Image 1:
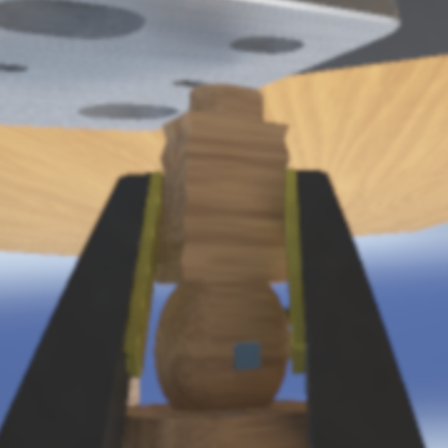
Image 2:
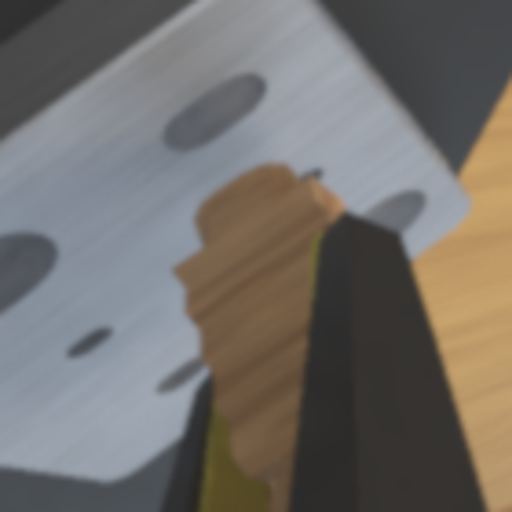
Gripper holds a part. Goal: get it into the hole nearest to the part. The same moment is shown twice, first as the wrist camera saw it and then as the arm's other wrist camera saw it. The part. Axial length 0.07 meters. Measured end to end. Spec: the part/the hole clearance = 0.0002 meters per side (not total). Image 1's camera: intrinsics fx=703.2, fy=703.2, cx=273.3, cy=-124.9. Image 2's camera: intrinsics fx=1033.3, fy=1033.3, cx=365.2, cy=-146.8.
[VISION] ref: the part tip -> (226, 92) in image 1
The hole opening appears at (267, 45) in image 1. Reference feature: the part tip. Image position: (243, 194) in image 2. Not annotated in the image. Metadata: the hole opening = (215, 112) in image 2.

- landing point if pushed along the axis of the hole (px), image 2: (222, 153)
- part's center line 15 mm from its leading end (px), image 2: (286, 298)
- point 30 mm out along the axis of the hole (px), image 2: (325, 319)
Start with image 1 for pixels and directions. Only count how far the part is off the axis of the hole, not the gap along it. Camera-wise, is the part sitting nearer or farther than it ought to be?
farther
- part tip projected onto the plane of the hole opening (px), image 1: (225, 56)
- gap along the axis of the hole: 0.0069 m
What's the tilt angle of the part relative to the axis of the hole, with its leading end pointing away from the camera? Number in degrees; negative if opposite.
4
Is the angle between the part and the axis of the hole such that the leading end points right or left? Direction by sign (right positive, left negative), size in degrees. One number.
3
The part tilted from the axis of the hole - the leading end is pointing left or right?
right
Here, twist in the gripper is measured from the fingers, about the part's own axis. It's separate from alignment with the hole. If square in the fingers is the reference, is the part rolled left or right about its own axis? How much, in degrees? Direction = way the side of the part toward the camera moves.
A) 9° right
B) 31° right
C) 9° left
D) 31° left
B
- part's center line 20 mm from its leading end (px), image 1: (224, 207)
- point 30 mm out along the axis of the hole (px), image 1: (278, 222)
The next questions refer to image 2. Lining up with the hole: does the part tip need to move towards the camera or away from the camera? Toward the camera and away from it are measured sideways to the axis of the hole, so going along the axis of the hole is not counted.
towards
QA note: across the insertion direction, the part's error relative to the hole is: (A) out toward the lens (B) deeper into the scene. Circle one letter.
B
